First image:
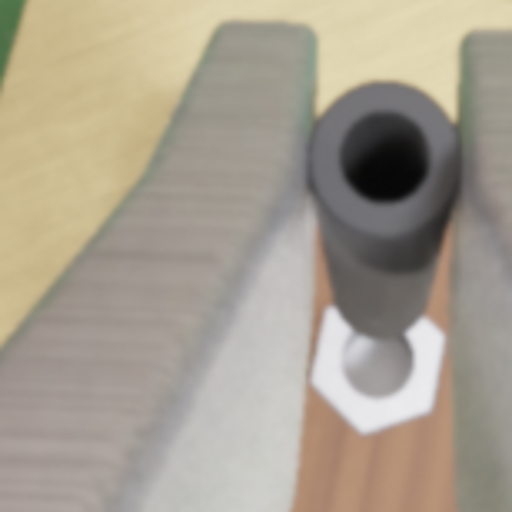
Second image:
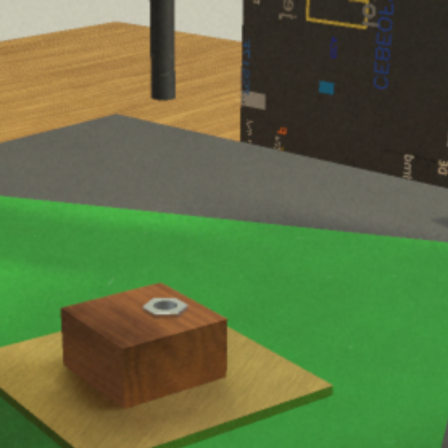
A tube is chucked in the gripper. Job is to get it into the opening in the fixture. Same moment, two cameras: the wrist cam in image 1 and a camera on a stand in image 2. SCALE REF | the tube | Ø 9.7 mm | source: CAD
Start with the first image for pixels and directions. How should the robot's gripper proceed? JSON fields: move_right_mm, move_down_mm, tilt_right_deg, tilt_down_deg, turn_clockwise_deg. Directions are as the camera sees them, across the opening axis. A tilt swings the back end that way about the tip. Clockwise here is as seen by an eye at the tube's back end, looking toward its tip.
{"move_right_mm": -0.1, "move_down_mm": 0.1, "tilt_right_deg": 0, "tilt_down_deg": 0, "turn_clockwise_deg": 0}

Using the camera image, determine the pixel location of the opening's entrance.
[378, 359]

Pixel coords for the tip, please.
[381, 286]

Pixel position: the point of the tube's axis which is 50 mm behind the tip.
[383, 209]

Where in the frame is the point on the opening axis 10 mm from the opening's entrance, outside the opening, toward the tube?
[378, 353]

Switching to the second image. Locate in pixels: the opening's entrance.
[165, 305]

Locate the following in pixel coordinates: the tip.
[163, 97]

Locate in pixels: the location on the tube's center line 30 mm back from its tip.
[162, 18]

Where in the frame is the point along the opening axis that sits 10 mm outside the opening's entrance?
[165, 283]

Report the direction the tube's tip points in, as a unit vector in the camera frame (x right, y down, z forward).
[-0.01, 0.89, 0.45]

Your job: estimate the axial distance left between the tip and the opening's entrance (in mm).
88.2 mm

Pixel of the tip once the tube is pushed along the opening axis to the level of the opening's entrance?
[165, 305]

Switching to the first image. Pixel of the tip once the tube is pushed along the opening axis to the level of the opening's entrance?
[378, 358]
